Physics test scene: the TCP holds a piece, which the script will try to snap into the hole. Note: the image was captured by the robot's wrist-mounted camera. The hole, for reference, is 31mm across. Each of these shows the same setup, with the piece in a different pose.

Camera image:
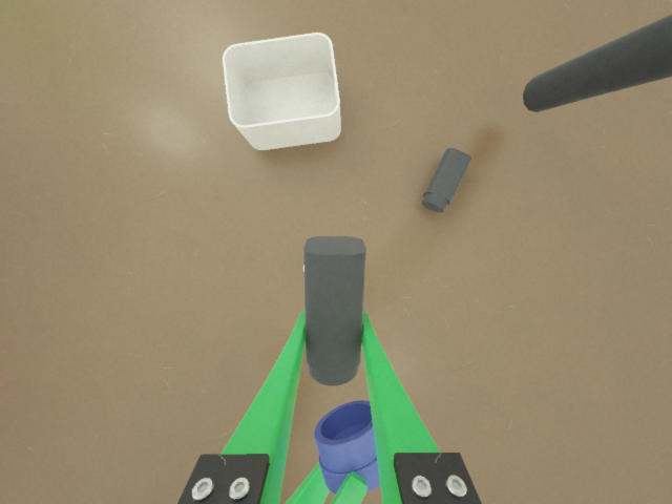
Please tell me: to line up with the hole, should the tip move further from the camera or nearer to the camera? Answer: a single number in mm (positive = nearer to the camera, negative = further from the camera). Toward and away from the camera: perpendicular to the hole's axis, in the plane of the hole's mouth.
6.3
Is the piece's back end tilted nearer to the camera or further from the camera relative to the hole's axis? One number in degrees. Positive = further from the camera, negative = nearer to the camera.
-24
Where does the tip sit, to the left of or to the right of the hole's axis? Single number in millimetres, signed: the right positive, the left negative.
1.4
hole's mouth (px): (347, 420)
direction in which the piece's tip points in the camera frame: [-0.02, 0.96, 0.29]

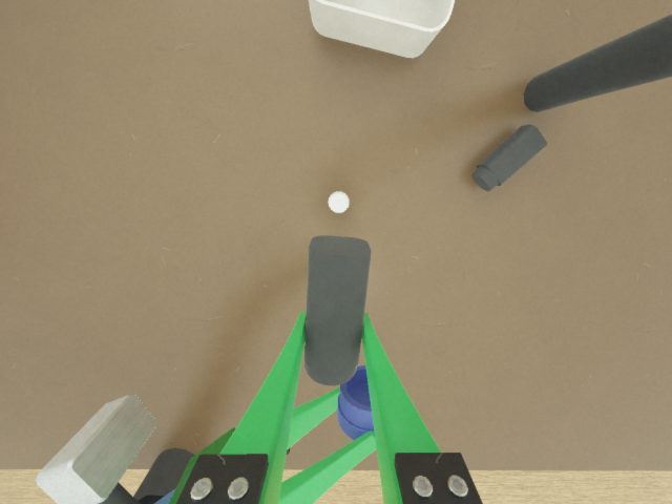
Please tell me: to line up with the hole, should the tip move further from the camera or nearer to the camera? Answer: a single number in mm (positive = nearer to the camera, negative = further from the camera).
-10.7
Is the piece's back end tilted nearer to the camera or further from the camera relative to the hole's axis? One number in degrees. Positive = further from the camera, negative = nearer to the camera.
0
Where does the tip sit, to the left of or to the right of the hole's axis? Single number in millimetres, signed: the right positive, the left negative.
-24.7
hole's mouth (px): (370, 386)
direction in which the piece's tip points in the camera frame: [-0.08, 0.95, 0.29]

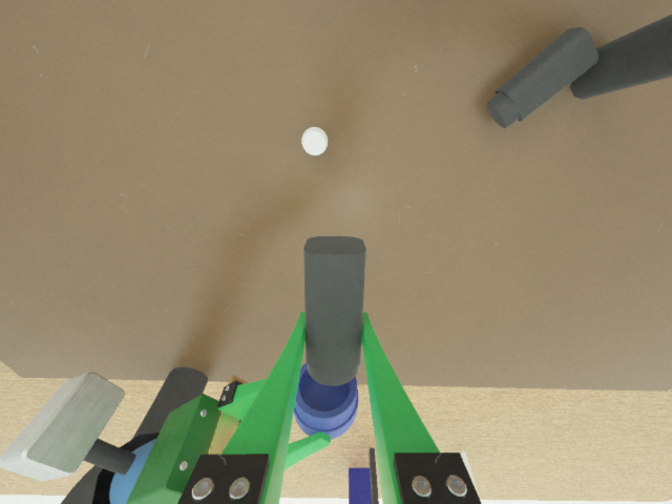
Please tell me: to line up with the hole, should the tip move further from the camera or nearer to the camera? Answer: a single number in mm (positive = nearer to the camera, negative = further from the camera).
3.5
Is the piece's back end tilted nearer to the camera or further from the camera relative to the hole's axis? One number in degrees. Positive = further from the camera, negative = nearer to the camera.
18
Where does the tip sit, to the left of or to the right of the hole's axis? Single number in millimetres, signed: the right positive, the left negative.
4.9
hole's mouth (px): (325, 384)
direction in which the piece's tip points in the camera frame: [-0.02, 0.96, 0.29]

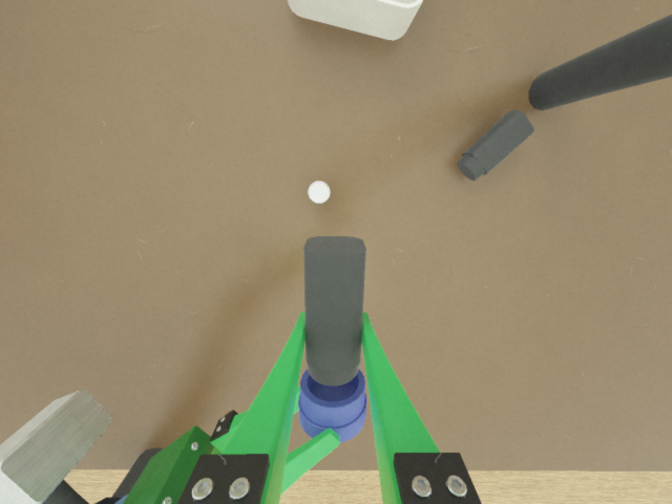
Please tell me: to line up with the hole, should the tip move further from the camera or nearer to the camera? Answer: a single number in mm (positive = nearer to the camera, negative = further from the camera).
0.0
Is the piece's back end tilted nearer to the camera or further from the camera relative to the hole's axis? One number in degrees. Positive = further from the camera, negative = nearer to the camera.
0
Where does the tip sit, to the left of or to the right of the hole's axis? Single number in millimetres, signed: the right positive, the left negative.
0.0
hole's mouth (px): (333, 380)
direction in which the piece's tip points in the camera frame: [-0.02, 0.96, 0.29]

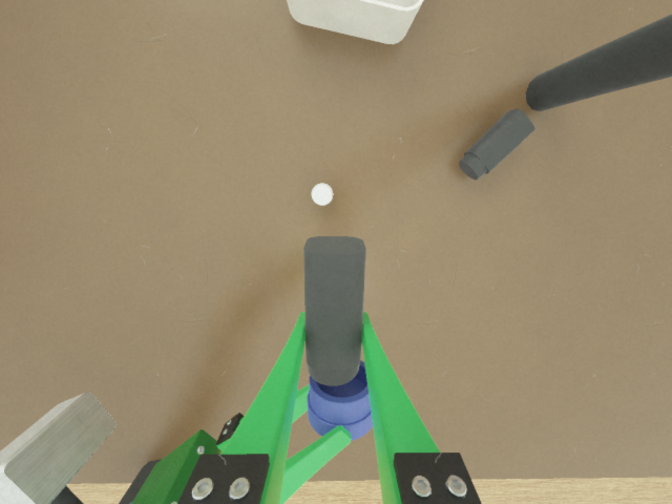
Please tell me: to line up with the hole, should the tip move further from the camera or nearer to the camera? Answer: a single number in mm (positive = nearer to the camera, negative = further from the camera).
1.9
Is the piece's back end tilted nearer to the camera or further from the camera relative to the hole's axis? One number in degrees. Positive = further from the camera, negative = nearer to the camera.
-2
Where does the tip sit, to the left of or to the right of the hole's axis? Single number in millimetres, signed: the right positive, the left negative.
-5.3
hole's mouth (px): (342, 376)
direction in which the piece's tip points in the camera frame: [-0.02, 0.96, 0.29]

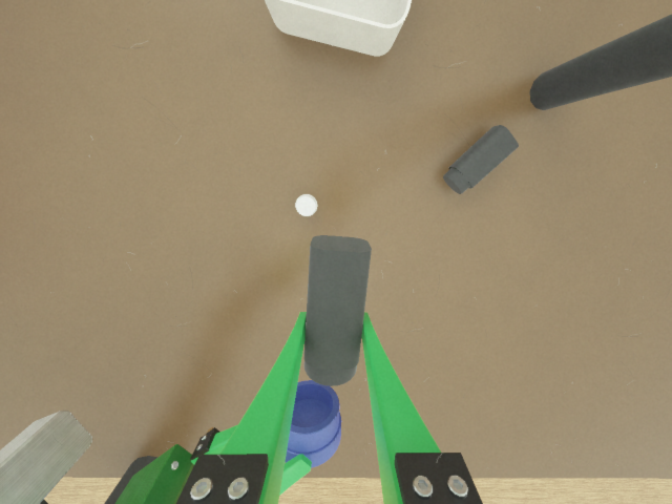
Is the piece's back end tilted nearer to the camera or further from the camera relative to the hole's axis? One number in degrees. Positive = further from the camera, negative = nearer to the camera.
2
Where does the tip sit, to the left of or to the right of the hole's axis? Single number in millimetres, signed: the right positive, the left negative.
13.6
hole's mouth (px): (307, 403)
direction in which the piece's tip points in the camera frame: [-0.08, 0.97, 0.25]

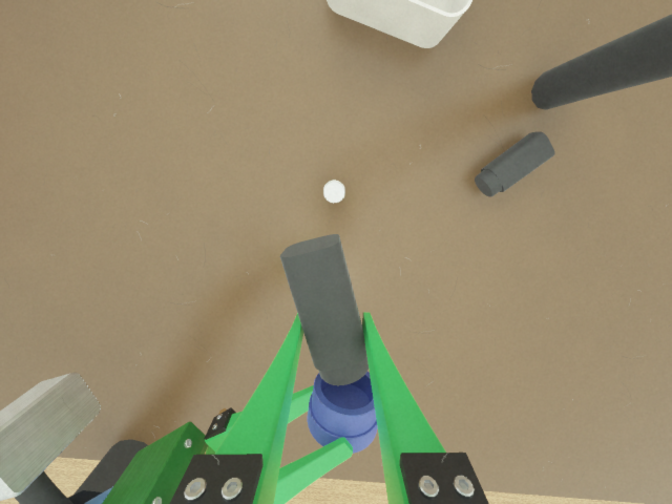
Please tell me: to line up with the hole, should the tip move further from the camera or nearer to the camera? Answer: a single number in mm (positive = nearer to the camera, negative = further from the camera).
5.1
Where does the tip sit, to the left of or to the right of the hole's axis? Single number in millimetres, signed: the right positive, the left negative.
-3.1
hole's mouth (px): (347, 386)
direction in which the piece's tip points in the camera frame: [0.24, 0.94, 0.23]

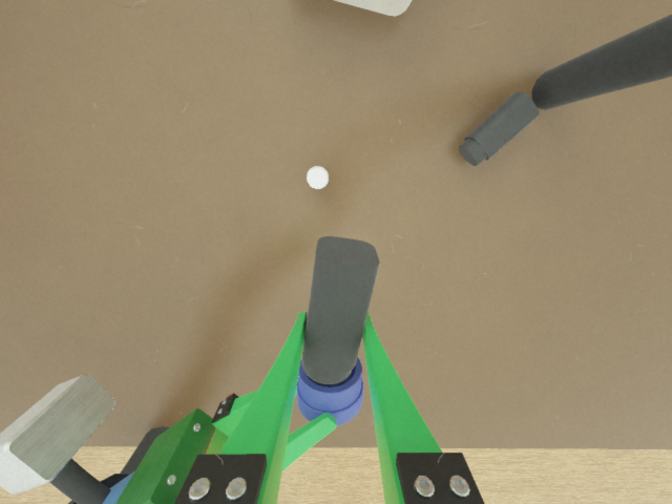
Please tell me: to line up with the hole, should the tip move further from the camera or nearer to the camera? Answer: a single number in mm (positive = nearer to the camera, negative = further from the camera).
-1.5
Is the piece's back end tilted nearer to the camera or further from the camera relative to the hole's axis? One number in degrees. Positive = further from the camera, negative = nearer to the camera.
-3
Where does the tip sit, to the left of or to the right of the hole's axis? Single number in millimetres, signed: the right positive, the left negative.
-2.1
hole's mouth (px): (330, 366)
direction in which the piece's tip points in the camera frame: [-0.16, 0.91, 0.39]
